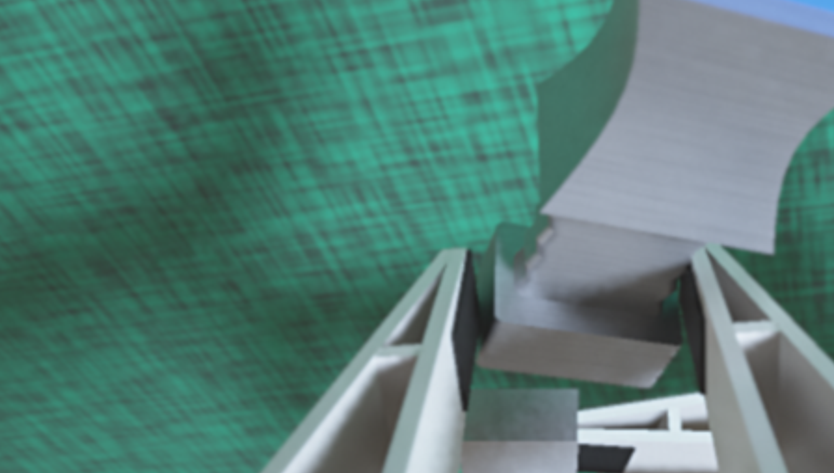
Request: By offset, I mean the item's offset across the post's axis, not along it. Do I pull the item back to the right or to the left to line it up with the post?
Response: left
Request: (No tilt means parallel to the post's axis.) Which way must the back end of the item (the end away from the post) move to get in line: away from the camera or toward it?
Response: Toward it
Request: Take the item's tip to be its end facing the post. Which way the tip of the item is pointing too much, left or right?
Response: It points too much to the left.
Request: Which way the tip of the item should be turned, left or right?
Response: It should be turned to the right.
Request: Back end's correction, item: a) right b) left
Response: b
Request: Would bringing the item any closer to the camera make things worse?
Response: No
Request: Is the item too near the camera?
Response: No
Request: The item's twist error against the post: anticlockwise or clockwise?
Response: The twist error is anticlockwise.
